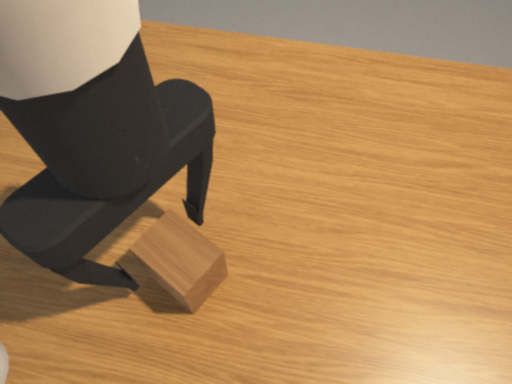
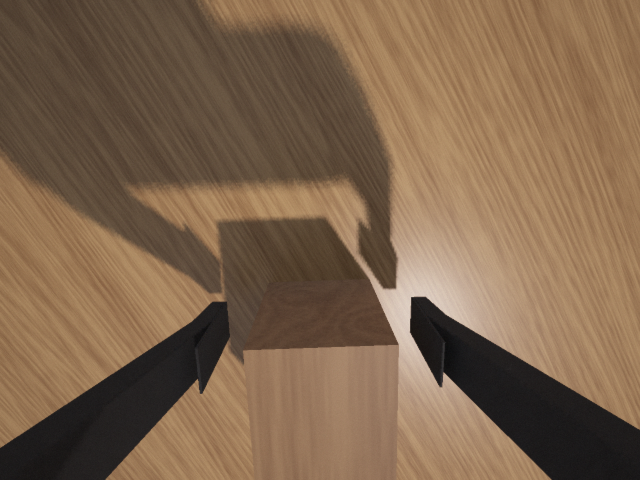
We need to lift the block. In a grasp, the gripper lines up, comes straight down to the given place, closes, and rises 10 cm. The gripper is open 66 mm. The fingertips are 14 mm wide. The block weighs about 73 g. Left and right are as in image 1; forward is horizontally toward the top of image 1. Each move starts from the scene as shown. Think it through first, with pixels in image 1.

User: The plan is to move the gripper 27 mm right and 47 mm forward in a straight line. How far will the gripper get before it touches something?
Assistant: Path of the gripper's tip: [164, 250] to [202, 199]
Height above the table: 20 mm to 20 mm
After 13 mm, a finger hits the block at [129, 248].
Answer: About 13 mm

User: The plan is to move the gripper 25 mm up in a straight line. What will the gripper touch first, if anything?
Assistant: Path of the gripper's tip: [164, 250] to [158, 238]
Height above the table: 20 mm to 44 mm
Nothing is in the way.
Answer: Nothing

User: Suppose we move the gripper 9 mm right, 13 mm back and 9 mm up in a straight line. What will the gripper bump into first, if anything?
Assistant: Path of the gripper's tip: [164, 250] to [172, 262]
Height above the table: 20 mm to 29 mm
Nothing is in the way.
Answer: Nothing

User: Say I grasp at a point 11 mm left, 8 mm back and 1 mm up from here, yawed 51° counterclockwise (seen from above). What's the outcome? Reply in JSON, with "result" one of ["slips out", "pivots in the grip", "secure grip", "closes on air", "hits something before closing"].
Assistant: Open fingertips: [147, 222] and [152, 299]
Their height above the table: 20 mm
Way in: clear.
The fingers overlap it by 33 mm from their tips.
They meet a corner or a slope.
That's too steep for friction to hold.
Answer: {"result": "slips out"}

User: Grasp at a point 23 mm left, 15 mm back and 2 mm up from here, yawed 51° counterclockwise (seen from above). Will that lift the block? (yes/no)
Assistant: Open fingertips: [131, 229] and [135, 309]
Their height above the table: 21 mm
Way in: clear.
The fingers overlap it by 32 mm from their tips.
They only catch its edge, so the first finger pushes it aside.
Answer: no

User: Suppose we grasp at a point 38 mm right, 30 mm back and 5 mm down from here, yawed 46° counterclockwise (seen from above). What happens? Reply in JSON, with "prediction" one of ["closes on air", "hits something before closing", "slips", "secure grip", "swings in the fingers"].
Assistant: Open fingertips: [207, 249] and [212, 332]
Their height above the table: 15 mm
Way in: a finger hits the block at [193, 230].
Answer: {"prediction": "hits something before closing"}

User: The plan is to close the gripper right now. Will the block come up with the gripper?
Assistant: Open fingertips: [133, 280] and [193, 222]
Their height above the table: 20 mm
Way in: clear.
The fingers overlap it by 34 mm from their tips.
Width at the pads: 41 mm
Once gripped, the pads press on it head-on.
Weight: about 73 g
Center of mass: [182, 262], 23 mm horizontally from the middle of where it's gripped
The pads can hold that.
Answer: Yes
